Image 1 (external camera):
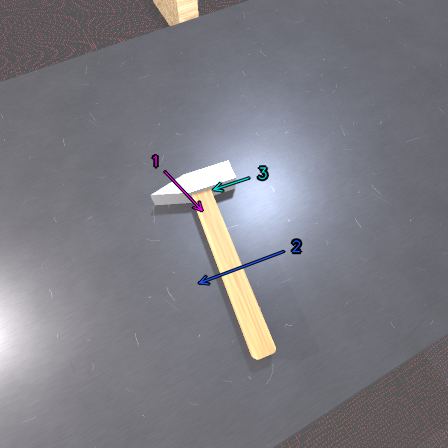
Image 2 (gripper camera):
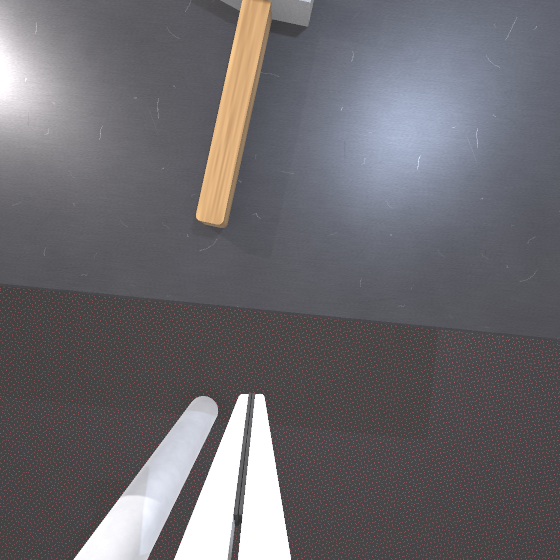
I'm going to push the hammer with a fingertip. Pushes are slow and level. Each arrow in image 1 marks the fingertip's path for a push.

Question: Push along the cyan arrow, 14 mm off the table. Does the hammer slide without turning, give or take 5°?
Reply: Yes

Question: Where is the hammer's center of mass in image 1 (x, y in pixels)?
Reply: (203, 192)
